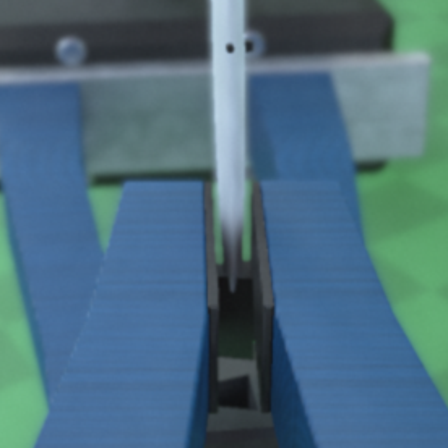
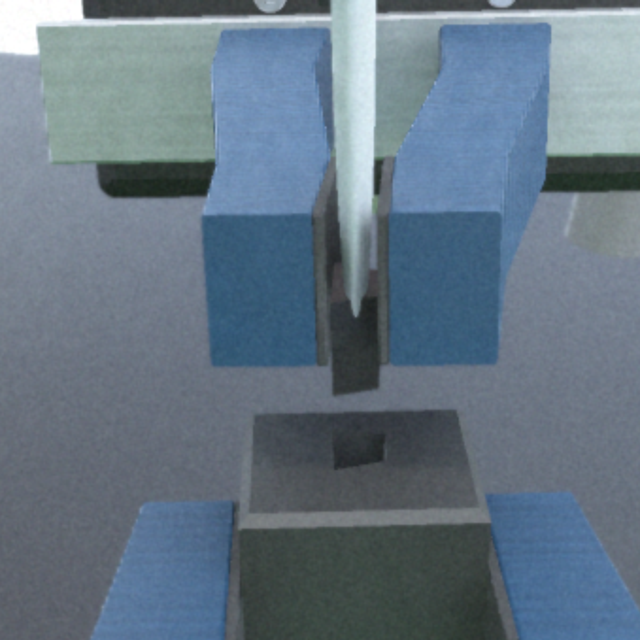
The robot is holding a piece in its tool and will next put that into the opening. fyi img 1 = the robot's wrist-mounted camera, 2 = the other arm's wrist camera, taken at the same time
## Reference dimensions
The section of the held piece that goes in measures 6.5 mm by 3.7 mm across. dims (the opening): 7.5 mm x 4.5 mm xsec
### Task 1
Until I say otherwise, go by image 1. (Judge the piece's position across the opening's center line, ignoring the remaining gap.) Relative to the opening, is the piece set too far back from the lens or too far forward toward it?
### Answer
Too far forward toward the lens, 1.3 mm.
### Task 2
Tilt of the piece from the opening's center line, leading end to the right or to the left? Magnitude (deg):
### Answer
0°
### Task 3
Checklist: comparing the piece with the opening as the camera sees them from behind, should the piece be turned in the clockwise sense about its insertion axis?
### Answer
No
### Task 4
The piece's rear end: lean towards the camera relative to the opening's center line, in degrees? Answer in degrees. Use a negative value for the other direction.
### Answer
-8
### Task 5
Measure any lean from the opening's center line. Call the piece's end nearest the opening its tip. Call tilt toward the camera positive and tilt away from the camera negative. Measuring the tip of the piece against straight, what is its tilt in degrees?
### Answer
+8°
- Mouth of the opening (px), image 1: (232, 393)
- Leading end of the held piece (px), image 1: (234, 349)
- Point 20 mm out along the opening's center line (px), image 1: (229, 217)
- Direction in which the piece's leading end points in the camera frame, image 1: [0.01, 0.95, 0.30]
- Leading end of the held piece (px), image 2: (357, 376)
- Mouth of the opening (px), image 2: (359, 448)
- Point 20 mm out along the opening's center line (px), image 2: (358, 214)
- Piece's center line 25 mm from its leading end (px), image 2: (354, 75)
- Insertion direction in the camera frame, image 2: [0.01, 0.85, 0.52]
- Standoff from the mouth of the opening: 6.0 mm
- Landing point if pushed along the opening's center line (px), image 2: (357, 440)
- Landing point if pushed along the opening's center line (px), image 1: (234, 399)
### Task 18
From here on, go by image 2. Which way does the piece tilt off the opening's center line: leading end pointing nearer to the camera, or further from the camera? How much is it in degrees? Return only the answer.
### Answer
Further, 8°
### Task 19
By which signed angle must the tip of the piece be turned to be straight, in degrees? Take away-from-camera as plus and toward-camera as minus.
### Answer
-8°
